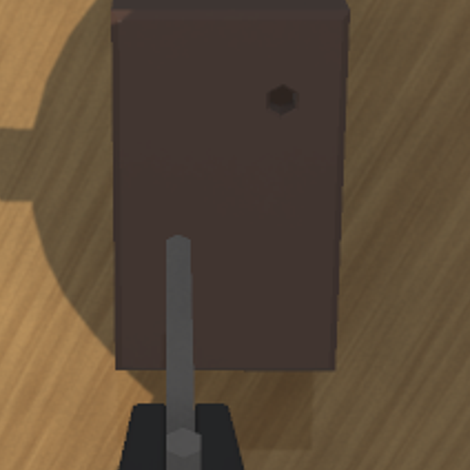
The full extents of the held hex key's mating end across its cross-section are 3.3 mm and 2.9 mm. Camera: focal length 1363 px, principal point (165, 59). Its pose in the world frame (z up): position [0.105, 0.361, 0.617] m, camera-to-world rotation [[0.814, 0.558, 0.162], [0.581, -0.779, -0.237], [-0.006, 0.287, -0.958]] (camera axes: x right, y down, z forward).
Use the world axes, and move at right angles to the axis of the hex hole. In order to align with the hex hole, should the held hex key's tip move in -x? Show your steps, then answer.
Move right ≈ 14.9 mm, along [0.74, 0.67, 0.00]
Move away from the camera ≈ -9.0 mm, along [0.67, -0.74, 0.00]
x: 14.9 × 0.74 + -9.0 × 0.67 = 5.0 mm
Final answer: No
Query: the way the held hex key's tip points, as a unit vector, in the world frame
[-0.15, 0.20, -0.97]
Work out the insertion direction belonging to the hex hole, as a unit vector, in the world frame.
[0.00, 0.00, -1.00]
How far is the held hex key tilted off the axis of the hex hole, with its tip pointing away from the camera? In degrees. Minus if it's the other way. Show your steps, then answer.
If it were straight, the held hex key would be seen about 24° from end-on
It's seen about 39° from end-on
Its rear end leans 39 - 24 = 15° away from the camera, so its tip points toward the camera
Final answer: -15
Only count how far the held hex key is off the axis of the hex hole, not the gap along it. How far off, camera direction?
9.0 mm too far from the camera.
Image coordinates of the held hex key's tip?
(178, 244)
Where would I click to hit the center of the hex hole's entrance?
(282, 101)
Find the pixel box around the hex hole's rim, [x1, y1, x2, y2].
[269, 88, 295, 115]
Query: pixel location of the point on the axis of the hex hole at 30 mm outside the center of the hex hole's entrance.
(303, 188)
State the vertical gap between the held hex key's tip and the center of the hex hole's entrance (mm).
21.2 mm
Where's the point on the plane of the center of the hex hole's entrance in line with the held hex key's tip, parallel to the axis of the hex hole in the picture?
(177, 178)
